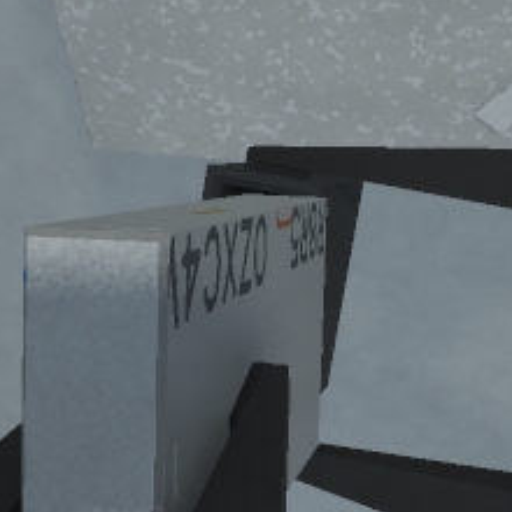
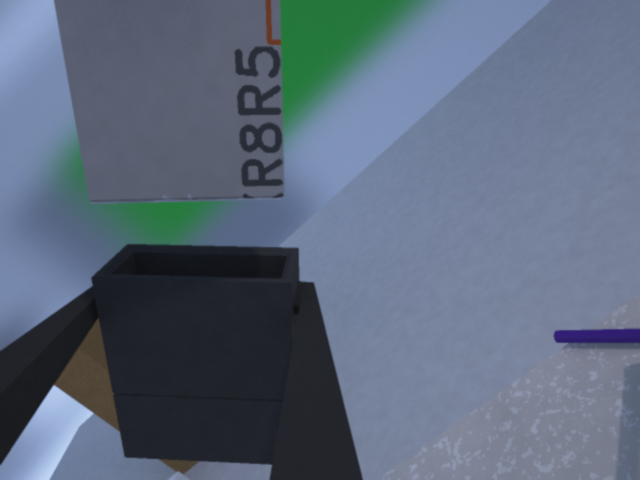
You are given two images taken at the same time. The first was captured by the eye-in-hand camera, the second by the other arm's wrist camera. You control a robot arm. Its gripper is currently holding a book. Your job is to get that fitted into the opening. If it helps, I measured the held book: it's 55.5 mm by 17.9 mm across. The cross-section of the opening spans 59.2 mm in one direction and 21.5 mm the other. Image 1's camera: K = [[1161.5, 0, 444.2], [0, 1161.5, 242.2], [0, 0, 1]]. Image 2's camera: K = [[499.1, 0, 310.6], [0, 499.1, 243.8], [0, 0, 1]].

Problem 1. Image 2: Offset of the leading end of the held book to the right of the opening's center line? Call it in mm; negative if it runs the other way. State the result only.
-0.8
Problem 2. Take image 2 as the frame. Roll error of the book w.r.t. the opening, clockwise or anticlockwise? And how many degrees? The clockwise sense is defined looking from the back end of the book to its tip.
Anticlockwise, 8°
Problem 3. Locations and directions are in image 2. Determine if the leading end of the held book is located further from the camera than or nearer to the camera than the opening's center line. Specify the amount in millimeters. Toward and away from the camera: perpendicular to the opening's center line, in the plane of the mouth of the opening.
Nearer, 16.5 mm
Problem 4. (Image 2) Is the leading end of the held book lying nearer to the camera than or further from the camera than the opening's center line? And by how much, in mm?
Nearer, 16.5 mm
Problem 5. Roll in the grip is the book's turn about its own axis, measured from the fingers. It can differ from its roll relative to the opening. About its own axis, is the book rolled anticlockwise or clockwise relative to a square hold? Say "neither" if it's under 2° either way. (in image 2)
neither
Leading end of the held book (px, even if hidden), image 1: [284, 319]
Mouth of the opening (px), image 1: [242, 306]
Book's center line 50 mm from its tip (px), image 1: [230, 357]
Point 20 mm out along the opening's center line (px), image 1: [222, 317]
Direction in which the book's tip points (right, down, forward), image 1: [0.06, -0.08, 1.00]
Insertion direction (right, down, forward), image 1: [0.06, -0.08, 1.00]
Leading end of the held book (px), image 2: [193, 193]
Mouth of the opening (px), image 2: [201, 260]
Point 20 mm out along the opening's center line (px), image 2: [196, 207]
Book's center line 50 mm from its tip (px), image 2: [176, 13]
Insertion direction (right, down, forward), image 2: [0.00, 0.93, 0.38]
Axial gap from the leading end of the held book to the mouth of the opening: 29.7 mm
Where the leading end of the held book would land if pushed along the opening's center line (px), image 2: [201, 280]
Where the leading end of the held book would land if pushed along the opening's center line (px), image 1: [307, 302]
